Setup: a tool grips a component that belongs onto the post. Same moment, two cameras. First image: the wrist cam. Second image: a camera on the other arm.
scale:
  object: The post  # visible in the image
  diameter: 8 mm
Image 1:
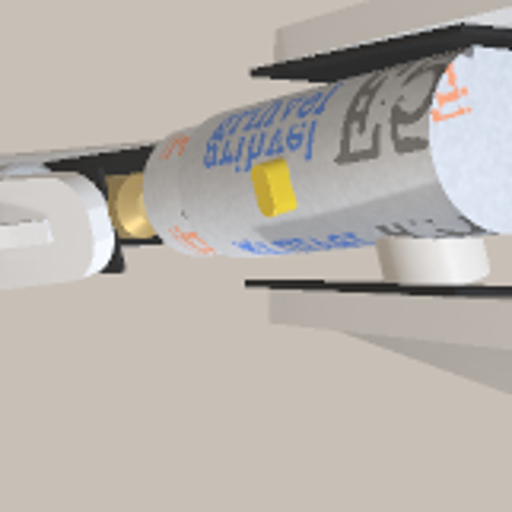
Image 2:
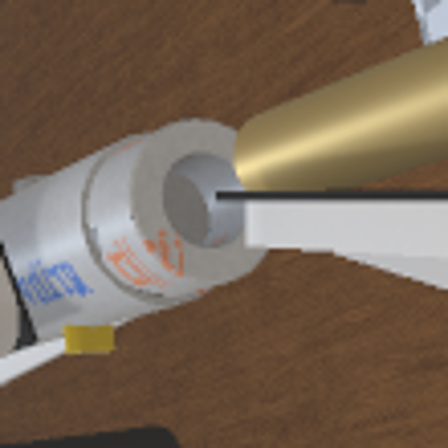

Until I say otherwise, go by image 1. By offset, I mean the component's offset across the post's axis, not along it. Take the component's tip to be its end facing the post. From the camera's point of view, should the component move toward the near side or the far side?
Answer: Toward the far side.

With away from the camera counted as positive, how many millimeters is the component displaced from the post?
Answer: -1.0 mm

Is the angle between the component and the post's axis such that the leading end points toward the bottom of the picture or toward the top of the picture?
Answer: down

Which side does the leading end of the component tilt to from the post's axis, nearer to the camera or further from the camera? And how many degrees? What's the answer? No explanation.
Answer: further, 1 degree
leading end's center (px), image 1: [196, 192]
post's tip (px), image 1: [152, 205]
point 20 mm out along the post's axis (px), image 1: [250, 200]
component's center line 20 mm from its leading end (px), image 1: [304, 172]
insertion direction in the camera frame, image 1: [-0.46, -0.02, 0.89]
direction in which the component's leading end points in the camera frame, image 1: [-0.45, 0.04, 0.89]
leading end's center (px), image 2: [206, 200]
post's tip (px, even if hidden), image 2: [262, 165]
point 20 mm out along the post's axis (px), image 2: [140, 210]
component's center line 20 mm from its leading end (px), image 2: [108, 238]
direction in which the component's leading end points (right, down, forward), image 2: [0.33, -0.19, -0.93]
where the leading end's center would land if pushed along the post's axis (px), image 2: [277, 174]
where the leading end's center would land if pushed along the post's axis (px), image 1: [145, 195]

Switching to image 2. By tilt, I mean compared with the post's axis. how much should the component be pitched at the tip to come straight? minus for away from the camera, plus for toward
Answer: -4°

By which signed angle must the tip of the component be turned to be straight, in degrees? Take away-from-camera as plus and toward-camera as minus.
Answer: +4°
